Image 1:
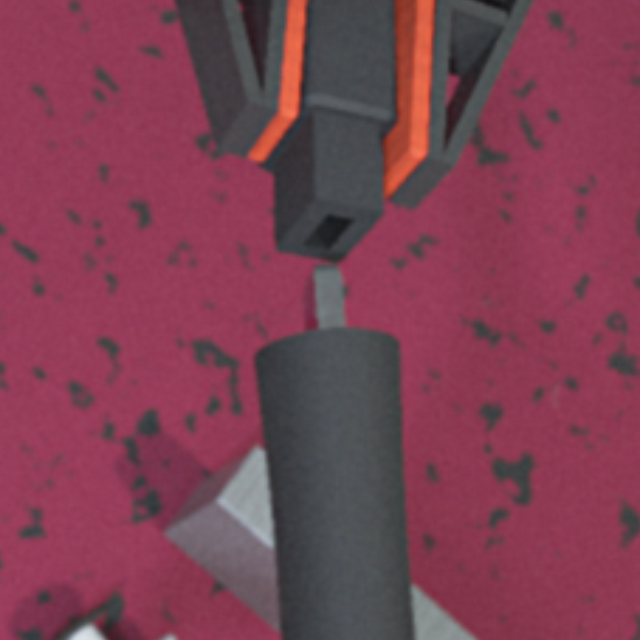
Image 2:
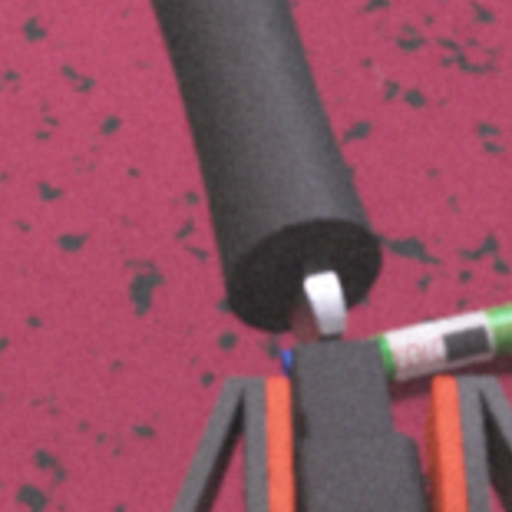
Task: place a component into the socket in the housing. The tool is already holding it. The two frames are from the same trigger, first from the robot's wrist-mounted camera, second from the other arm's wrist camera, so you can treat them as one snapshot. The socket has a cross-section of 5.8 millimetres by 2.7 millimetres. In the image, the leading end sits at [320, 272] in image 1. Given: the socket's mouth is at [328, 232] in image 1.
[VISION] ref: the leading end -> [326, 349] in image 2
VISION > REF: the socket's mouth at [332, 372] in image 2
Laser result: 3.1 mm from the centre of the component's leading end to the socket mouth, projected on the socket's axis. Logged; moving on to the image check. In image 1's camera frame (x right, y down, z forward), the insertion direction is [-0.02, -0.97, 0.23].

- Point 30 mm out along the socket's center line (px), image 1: [336, 549]
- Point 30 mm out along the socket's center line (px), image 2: [286, 74]
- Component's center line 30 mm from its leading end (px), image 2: [247, 89]
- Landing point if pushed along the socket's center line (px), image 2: [331, 383]
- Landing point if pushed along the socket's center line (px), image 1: [320, 241]
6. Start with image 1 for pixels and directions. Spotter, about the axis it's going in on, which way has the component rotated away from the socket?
Counterclockwise
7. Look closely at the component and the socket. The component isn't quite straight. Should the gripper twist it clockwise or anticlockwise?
clockwise
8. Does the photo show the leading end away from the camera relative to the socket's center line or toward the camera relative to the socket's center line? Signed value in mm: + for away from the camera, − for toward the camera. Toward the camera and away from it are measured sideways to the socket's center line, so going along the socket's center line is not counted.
2
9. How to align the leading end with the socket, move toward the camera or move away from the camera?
Toward
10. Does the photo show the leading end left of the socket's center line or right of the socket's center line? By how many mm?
Left, 1 mm
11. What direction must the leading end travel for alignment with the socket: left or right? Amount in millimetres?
Right, 1 mm
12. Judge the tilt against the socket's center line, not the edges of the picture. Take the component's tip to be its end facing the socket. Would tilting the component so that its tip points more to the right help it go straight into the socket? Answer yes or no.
yes
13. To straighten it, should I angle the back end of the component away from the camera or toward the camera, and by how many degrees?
Toward the camera, 9 degrees
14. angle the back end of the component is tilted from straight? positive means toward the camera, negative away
-9°
